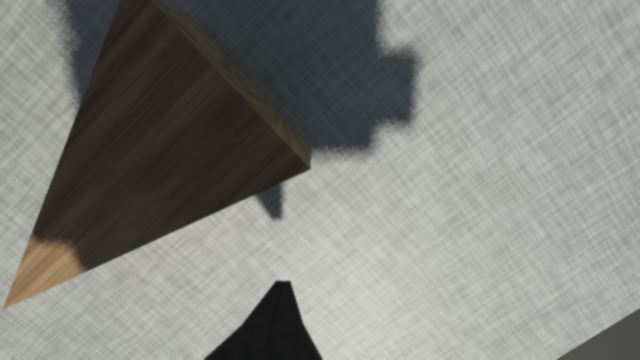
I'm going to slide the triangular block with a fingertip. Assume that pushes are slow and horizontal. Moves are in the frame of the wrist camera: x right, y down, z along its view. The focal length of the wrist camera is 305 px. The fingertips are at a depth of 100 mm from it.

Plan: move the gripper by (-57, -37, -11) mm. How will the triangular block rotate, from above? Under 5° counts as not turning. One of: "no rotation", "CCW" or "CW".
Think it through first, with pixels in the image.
The push goes from (284, 302) to (86, 192).
In the image, it goes mostly left.
The center of mass is at (173, 155). Projected to the push's height, it's at (153, 162).
The push's line passes below the center of mass.
Pushing left, below the center of mass, turns it clockwise.
Answer: CW
